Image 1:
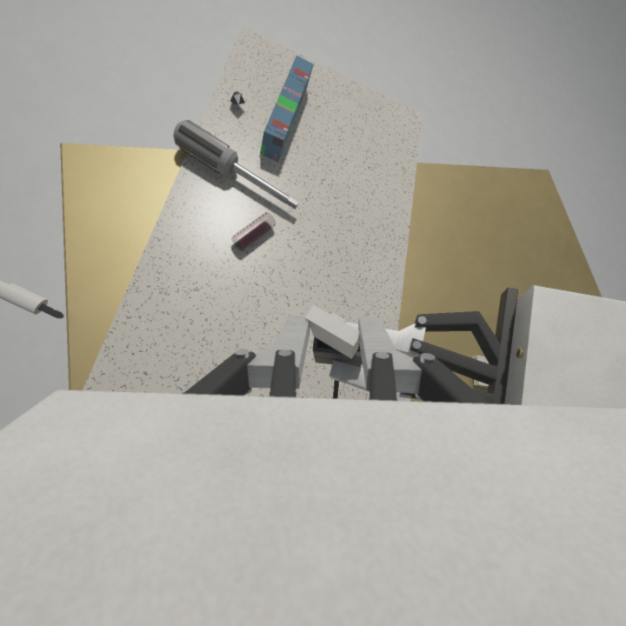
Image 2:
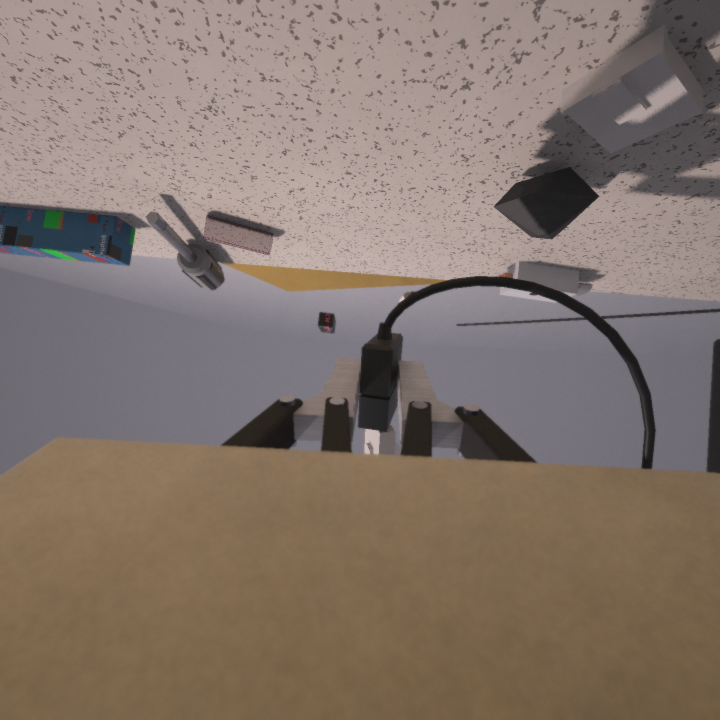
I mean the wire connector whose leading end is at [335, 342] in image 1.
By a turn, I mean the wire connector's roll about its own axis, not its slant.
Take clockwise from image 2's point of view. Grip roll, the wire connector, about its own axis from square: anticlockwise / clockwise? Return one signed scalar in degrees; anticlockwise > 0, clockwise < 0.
31
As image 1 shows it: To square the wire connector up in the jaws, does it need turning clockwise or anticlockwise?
anticlockwise
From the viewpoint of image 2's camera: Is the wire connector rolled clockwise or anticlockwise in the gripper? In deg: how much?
31° anticlockwise
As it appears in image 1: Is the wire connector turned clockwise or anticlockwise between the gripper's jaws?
clockwise
